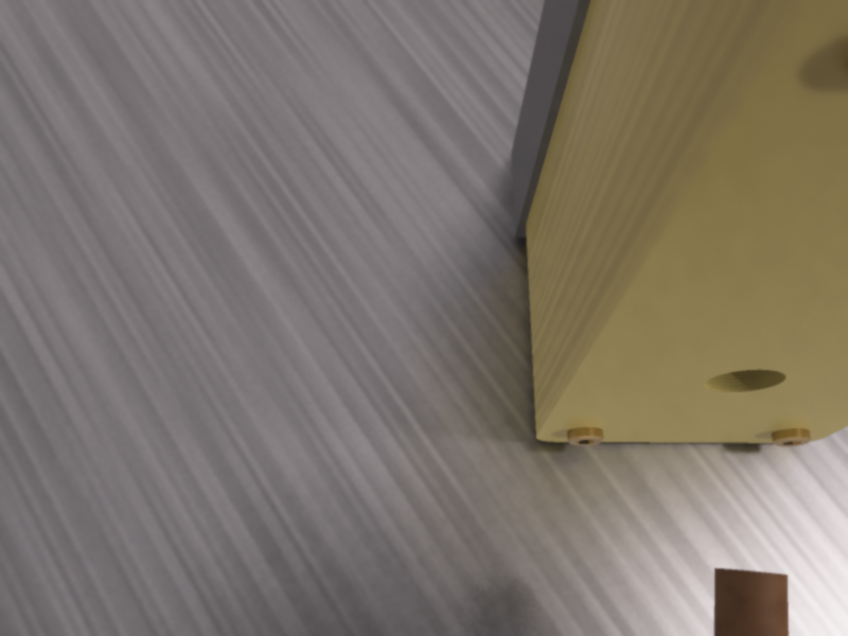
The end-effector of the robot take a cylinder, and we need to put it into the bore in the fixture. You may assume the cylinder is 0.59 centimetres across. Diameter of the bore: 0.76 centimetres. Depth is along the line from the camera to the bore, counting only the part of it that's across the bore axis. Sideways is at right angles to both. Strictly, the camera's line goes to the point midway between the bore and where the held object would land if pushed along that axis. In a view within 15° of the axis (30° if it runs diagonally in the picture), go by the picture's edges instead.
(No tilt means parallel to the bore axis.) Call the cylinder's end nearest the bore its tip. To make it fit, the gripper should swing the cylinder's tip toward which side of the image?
Left
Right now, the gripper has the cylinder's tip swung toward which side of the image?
Right
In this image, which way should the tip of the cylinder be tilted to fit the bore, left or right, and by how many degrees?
Left, 7 degrees
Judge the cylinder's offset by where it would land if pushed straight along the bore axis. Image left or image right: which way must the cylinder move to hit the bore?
Image right
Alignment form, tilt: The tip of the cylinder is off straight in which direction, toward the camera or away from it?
The tip is off straight by 3° toward the camera.
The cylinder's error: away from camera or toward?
Toward the camera.
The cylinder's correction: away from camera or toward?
Away from the camera.
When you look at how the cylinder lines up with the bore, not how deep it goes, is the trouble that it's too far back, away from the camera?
No
